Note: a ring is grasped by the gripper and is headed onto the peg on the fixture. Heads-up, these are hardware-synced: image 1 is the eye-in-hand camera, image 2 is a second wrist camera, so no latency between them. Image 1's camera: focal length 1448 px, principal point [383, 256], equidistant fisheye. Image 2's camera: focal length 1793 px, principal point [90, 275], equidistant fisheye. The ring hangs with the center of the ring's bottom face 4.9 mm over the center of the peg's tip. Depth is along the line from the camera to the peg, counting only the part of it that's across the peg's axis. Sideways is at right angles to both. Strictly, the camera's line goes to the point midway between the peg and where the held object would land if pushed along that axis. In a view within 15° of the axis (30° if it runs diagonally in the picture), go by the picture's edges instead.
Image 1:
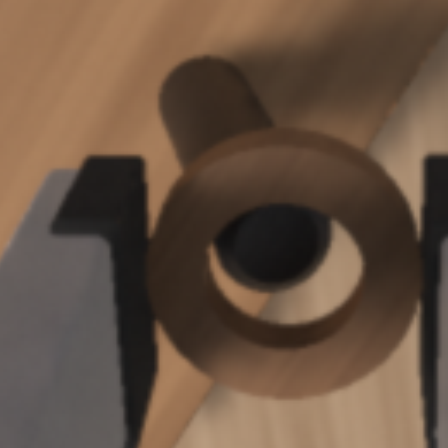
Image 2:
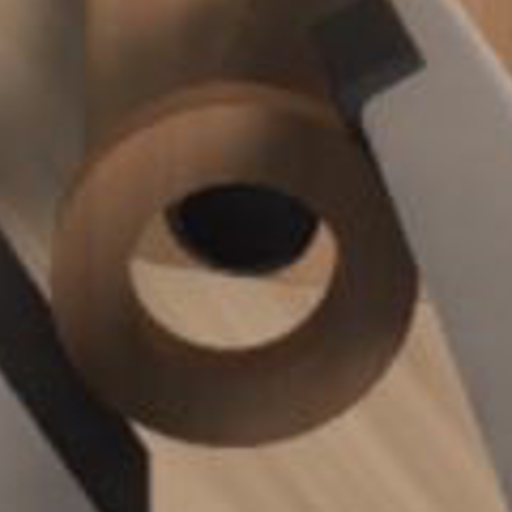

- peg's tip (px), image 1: [277, 244]
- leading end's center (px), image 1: [286, 254]
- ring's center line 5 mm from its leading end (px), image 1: [284, 272]
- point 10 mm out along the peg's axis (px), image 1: [295, 280]
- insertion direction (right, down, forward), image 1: [-0.26, -0.40, 0.88]
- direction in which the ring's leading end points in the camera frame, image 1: [-0.02, -0.40, 0.92]
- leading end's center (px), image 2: [231, 253]
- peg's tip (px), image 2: [237, 217]
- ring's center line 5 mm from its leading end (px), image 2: [234, 276]
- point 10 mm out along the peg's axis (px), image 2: [215, 273]
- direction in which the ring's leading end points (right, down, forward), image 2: [0.02, -0.38, 0.92]
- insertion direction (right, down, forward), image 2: [0.24, -0.48, 0.85]
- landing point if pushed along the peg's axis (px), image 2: [241, 226]
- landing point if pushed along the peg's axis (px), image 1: [277, 236]
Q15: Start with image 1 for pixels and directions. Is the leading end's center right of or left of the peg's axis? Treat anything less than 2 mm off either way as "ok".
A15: ok
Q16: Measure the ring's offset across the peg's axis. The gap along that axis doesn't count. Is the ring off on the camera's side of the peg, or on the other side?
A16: the camera's side
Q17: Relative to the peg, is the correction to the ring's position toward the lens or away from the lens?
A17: Away from the lens
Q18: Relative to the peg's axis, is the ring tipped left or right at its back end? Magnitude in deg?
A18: left, 13 degrees
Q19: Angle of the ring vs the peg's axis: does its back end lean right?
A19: no
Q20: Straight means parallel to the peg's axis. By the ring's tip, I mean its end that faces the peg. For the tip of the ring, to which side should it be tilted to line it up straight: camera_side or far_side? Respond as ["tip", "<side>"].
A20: ["tip", "camera_side"]
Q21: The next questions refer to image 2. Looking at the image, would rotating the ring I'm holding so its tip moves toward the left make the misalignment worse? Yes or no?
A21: Yes
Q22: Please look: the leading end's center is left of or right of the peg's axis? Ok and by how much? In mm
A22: right, 1 mm
